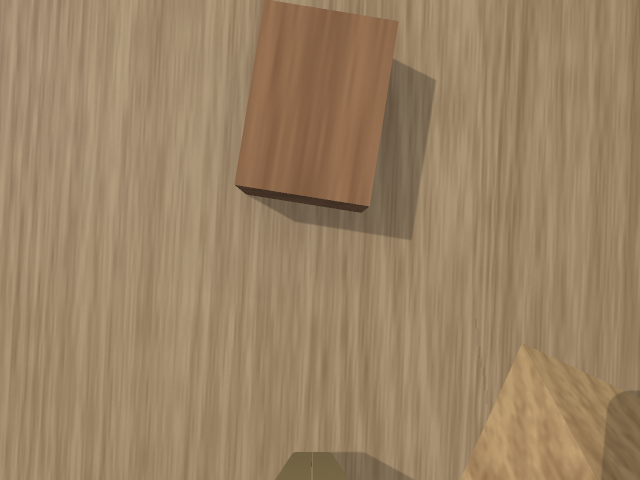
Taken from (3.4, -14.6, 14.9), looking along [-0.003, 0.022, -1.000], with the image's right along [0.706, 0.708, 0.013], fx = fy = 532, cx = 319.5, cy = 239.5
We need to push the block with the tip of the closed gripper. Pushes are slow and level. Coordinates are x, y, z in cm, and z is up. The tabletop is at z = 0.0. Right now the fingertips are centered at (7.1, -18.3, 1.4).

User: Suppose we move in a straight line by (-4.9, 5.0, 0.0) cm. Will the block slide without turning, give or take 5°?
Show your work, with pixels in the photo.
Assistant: The push goes from (312, 458) to (315, 179).
In the photo, it goes mostly up.
The center of mass is at (316, 114).
The push's line passes through the center of mass.
Pushing up, through the center of mass, slides it with almost no turn.
Answer: Yes.
